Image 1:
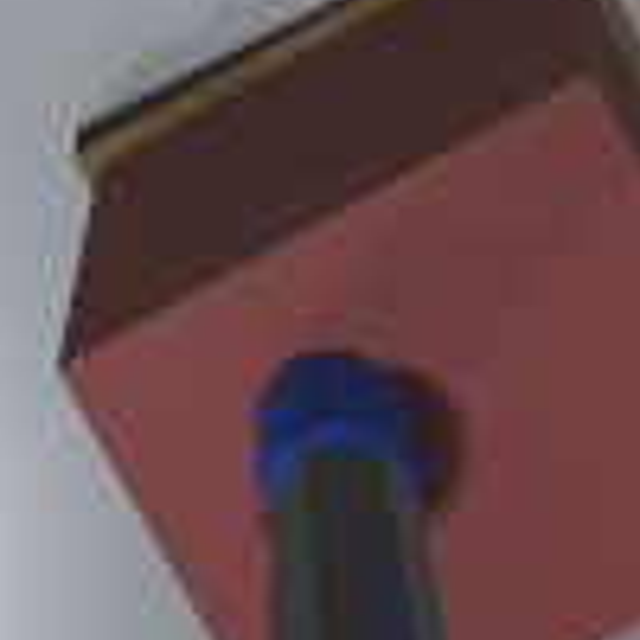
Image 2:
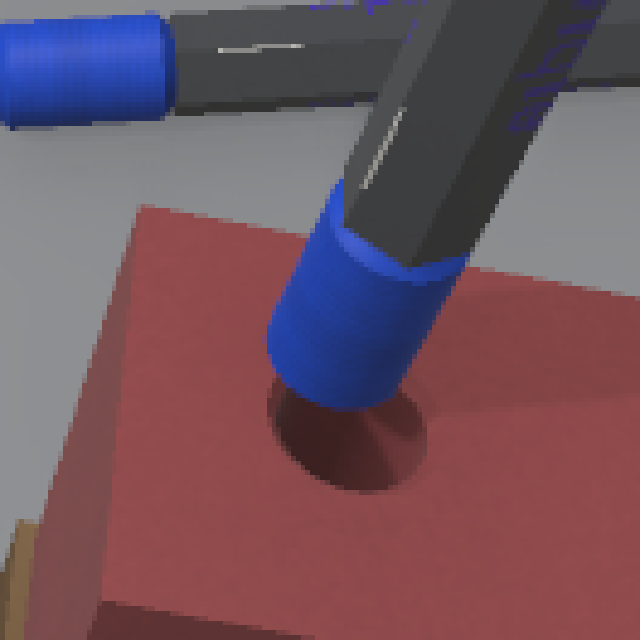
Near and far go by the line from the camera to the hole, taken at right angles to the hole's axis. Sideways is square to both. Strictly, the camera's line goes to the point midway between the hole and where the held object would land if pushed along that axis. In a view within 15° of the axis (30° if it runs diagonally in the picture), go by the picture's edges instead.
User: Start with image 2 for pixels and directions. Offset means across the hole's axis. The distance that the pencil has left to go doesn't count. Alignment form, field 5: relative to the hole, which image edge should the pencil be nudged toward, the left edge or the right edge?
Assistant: Right edge
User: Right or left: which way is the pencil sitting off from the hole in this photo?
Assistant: left
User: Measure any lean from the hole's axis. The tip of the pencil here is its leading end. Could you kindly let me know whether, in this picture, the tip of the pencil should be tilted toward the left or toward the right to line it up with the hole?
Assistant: The tip should be tilted toward the right.
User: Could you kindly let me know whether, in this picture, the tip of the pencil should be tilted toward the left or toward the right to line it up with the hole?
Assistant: The tip should be tilted toward the right.
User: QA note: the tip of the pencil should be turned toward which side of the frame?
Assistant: Right
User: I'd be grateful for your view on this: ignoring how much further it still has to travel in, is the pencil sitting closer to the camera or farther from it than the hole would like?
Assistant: farther
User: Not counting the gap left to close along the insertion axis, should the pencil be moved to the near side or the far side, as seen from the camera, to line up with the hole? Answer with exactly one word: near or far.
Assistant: near
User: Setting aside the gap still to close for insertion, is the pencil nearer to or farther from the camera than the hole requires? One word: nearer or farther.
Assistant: farther
